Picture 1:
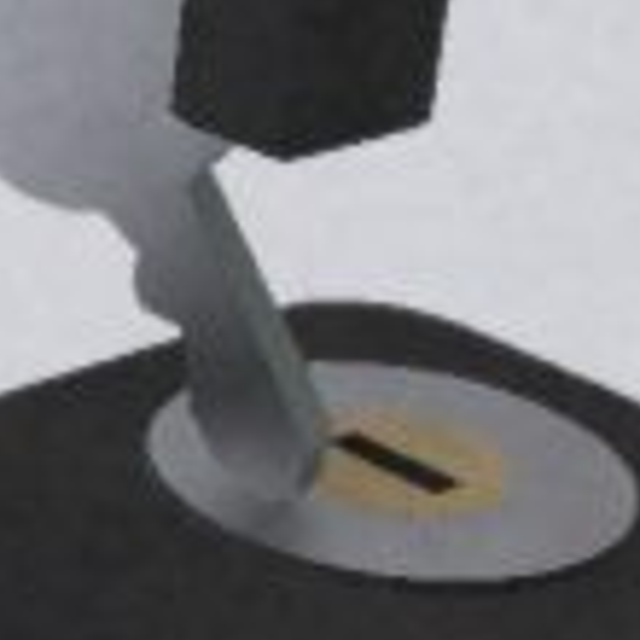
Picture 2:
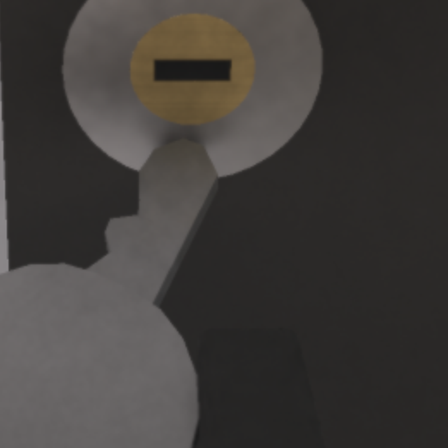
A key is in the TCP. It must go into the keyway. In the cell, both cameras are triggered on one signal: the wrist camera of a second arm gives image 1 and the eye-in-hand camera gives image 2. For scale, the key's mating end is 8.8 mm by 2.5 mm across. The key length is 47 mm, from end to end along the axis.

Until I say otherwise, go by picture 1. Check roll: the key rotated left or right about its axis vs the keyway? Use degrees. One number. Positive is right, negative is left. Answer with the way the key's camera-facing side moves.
0
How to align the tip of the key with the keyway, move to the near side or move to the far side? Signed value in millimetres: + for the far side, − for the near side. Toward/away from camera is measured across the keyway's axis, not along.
8.2
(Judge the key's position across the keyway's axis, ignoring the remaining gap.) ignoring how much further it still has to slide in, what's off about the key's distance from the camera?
it's too close
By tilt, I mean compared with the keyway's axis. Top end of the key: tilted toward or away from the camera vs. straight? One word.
away
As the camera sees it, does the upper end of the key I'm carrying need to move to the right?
Yes
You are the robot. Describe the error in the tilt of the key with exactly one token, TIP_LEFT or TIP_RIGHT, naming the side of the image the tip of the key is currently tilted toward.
TIP_RIGHT
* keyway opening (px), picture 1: (394, 463)
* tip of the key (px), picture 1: (293, 490)
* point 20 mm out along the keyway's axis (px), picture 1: (438, 163)
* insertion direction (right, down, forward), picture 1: [-0.13, 0.94, 0.30]
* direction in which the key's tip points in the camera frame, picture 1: [0.41, 0.90, 0.17]
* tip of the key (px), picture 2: (193, 149)
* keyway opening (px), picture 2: (192, 70)
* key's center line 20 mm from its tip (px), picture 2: (115, 291)
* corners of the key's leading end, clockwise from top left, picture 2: (183, 138), (203, 145), (203, 160), (183, 152)
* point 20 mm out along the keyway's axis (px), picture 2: (211, 180)
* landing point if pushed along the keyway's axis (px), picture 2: (192, 143)
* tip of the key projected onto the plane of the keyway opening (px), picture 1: (291, 506)
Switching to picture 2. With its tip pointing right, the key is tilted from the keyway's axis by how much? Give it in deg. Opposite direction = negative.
31
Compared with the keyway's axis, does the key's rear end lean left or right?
left
